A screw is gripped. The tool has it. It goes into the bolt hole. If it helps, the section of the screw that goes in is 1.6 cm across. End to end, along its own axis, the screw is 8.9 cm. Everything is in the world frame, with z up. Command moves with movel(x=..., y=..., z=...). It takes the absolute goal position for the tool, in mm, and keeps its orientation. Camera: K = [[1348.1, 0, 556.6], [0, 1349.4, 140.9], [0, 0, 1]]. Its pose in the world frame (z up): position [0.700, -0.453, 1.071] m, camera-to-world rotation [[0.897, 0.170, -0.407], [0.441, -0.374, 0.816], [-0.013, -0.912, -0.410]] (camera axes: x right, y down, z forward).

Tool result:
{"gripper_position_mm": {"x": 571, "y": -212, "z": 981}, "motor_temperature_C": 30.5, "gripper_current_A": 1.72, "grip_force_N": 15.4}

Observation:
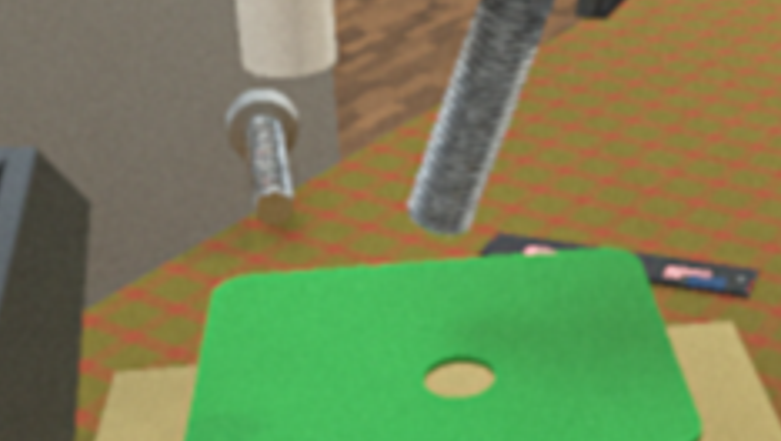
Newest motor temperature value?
30.5 C
